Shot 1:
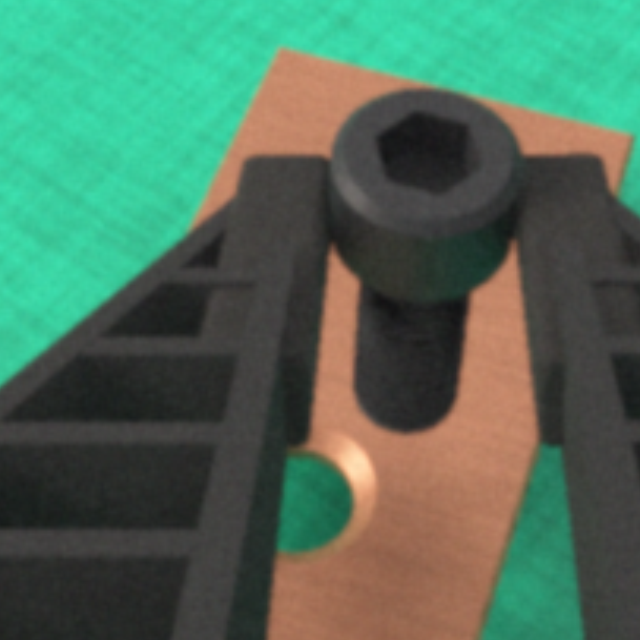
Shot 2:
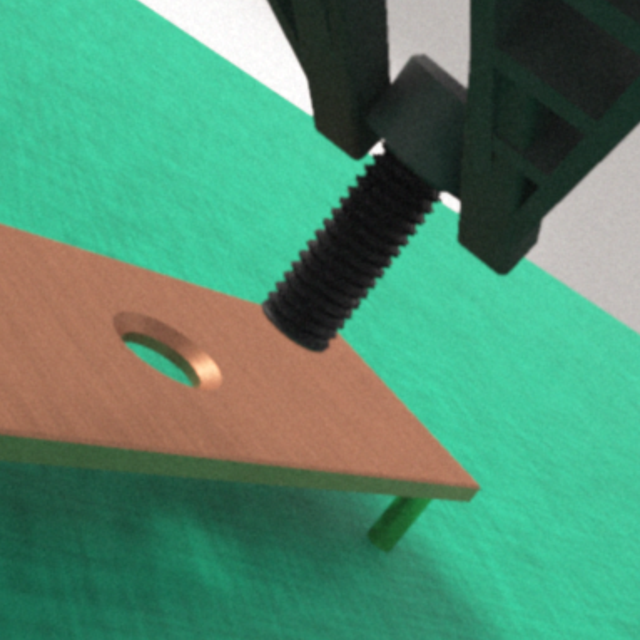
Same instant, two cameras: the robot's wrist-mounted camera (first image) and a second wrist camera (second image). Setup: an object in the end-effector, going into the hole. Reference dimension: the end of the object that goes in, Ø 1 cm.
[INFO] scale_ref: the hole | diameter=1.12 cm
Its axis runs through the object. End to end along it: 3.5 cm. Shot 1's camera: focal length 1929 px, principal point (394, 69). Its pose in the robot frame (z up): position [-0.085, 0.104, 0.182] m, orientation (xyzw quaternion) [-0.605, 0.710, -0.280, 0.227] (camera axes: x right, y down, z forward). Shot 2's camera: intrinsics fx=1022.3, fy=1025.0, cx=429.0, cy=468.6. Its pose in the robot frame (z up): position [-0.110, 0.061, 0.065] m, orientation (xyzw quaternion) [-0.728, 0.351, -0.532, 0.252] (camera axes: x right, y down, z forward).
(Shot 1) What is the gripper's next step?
Shift the object 10.2 mm left and 3.6 mm towards the camera. Then slide it straight in.
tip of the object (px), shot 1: (405, 391)
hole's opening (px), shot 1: (296, 491)
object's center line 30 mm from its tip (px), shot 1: (424, 188)
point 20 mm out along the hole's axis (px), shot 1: (291, 375)
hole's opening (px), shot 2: (168, 350)
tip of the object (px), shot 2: (292, 328)
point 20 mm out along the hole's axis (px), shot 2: (256, 219)
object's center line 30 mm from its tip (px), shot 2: (445, 127)
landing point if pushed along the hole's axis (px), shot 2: (241, 400)
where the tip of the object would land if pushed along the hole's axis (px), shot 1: (402, 457)

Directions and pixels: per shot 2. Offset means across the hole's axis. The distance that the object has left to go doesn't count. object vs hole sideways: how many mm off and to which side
10.8 mm, right
